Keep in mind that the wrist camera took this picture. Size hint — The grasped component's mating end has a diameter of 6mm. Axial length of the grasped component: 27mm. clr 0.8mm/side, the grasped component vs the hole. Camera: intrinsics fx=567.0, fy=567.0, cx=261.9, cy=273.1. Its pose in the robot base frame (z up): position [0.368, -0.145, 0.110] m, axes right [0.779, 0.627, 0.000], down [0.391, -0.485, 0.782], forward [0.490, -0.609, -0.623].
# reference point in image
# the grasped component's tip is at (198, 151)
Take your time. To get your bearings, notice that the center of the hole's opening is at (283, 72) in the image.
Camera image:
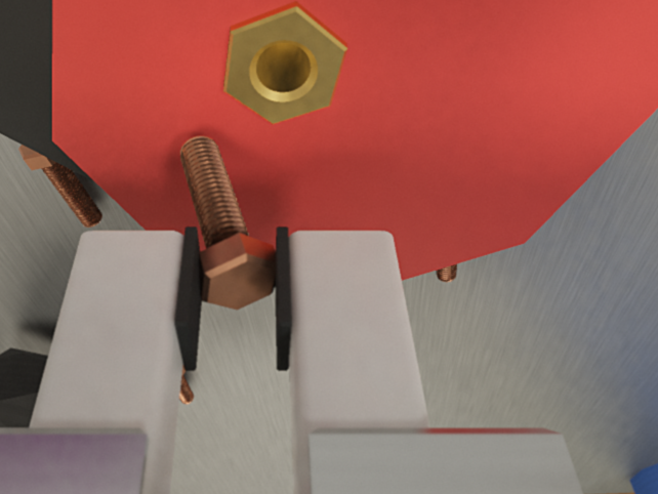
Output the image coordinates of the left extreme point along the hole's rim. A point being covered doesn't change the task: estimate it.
(256, 70)

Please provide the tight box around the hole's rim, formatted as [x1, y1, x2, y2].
[256, 46, 311, 96]

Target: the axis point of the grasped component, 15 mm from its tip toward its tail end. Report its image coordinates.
(220, 220)

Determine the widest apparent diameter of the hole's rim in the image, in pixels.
55

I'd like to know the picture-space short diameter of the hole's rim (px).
49

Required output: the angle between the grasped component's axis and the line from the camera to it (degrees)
39

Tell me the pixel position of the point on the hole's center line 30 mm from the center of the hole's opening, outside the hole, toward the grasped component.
(290, 235)

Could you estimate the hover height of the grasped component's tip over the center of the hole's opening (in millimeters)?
2.2

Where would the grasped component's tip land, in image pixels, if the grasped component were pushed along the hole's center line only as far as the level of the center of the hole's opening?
(199, 141)

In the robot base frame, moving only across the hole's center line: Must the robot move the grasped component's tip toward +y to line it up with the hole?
Yes

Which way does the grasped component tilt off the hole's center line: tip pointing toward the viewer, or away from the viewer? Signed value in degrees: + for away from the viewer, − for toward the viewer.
1

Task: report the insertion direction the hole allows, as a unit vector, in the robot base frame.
[0.00, 0.00, -1.00]

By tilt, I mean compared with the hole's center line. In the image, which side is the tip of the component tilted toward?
Left

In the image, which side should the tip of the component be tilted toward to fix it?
Right

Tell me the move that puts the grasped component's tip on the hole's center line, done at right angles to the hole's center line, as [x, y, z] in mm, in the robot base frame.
[2.3, 16.9, 0.0]

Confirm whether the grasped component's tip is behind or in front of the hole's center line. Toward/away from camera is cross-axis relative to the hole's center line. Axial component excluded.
Behind

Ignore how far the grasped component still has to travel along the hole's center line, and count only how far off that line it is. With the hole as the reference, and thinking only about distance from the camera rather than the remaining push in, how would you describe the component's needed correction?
Closer to the camera
